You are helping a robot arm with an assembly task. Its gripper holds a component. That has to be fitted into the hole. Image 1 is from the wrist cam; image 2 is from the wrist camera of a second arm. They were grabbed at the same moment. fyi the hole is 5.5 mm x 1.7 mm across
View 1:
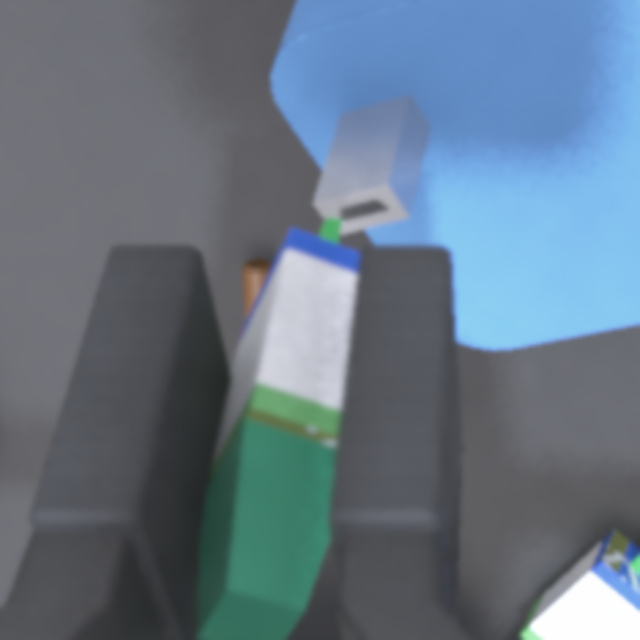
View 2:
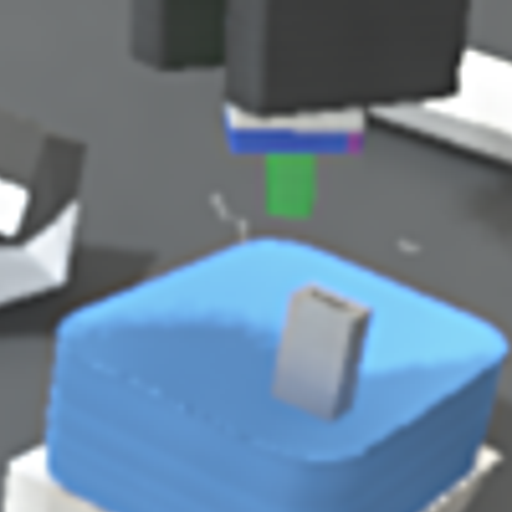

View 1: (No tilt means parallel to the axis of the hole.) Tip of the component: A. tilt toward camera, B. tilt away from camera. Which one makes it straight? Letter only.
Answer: A
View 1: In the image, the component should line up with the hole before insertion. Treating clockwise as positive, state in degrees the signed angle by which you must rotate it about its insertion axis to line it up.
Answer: +40°
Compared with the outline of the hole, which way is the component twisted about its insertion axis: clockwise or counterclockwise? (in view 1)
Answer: It's twisted counterclockwise.
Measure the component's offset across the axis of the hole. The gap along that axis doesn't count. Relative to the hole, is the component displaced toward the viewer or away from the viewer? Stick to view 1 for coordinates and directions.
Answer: Toward the viewer
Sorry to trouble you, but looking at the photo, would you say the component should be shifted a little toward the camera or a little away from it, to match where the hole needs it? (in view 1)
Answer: away
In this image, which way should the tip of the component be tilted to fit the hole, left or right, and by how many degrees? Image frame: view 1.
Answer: Right, 3 degrees
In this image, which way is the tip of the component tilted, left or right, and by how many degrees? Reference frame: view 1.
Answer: Left, 3 degrees
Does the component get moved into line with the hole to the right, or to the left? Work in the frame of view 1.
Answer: right
